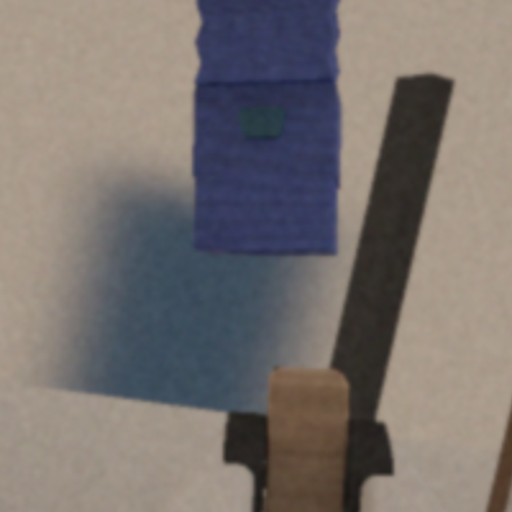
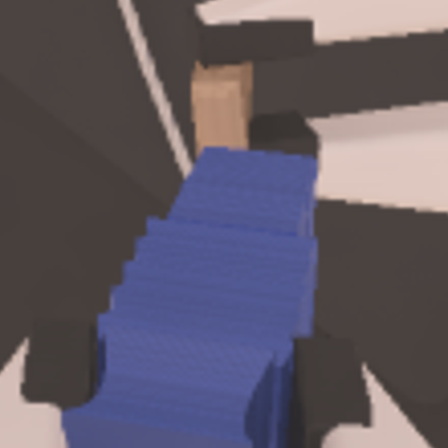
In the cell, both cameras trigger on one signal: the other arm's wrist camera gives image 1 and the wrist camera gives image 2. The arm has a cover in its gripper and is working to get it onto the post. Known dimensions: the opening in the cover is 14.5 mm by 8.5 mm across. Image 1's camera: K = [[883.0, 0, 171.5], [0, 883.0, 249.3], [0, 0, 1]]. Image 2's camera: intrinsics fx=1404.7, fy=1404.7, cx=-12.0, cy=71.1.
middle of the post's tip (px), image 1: [308, 370]
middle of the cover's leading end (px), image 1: [267, 252]
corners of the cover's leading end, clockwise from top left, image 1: [191, 249], [332, 250], [337, 256], [211, 255]
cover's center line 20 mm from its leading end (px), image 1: [269, 141]
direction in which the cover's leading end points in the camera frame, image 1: [-0.03, 1.00, -0.06]
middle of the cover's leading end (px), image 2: [255, 221]
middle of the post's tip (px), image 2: [218, 126]
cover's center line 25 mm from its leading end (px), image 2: [230, 294]
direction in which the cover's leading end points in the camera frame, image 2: [0.31, -0.32, 0.90]
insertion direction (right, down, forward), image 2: [0.20, -0.29, 0.94]
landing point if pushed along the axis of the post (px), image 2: [257, 170]
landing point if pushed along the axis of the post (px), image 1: [262, 374]

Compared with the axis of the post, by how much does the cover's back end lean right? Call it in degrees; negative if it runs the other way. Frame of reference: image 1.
-1

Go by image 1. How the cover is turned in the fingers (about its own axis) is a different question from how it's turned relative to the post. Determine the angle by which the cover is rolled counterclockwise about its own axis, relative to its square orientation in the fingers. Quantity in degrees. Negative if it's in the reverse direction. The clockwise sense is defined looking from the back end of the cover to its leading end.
1

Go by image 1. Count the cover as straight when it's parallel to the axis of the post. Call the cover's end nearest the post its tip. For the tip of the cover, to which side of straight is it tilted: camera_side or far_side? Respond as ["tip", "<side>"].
["tip", "camera_side"]

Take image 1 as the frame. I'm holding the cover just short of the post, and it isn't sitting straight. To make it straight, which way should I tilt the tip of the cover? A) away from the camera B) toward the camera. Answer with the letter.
A

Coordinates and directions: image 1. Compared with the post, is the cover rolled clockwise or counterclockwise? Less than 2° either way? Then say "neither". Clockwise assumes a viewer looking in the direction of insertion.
clockwise

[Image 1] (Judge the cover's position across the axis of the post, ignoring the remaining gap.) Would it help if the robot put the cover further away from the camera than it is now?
Yes

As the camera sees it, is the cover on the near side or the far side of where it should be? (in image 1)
the near side

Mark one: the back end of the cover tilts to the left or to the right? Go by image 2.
left

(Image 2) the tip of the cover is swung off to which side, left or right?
right
